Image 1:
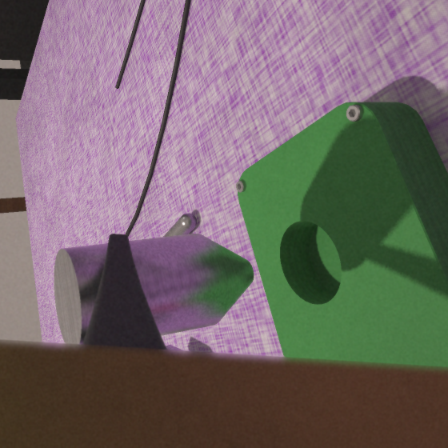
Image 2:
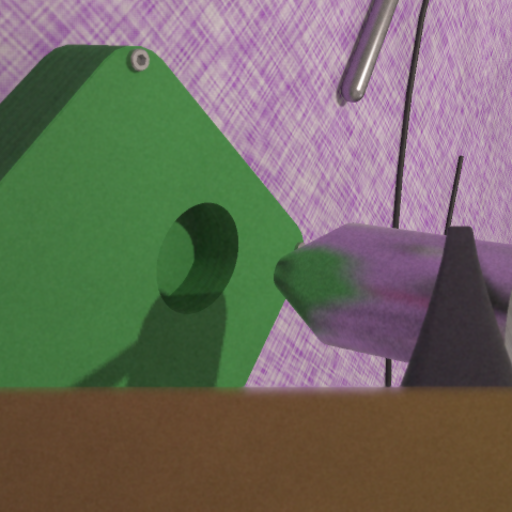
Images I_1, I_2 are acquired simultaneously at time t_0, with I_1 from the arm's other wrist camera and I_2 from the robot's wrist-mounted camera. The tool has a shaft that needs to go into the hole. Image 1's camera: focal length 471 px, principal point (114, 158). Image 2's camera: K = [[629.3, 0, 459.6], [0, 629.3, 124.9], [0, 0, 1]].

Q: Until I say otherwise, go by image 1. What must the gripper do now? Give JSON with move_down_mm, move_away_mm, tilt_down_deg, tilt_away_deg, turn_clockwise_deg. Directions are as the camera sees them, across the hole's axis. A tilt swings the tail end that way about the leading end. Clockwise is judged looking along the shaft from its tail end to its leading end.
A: {"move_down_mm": 0.0, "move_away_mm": -0.1, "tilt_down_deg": 0, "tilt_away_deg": 0, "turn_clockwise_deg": 0}
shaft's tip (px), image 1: (245, 271)
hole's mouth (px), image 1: (308, 262)
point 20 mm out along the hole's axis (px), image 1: (260, 269)
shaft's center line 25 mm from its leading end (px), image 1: (178, 282)
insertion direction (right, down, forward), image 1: [0.93, -0.04, 0.36]
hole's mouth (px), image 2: (200, 257)
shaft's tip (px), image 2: (284, 272)
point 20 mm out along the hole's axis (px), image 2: (264, 268)
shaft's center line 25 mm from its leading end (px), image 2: (375, 288)
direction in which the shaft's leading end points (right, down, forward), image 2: [-0.93, -0.06, 0.36]
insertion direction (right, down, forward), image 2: [-0.93, -0.06, 0.36]
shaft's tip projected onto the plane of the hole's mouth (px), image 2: (200, 257)
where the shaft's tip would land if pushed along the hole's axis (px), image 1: (308, 262)
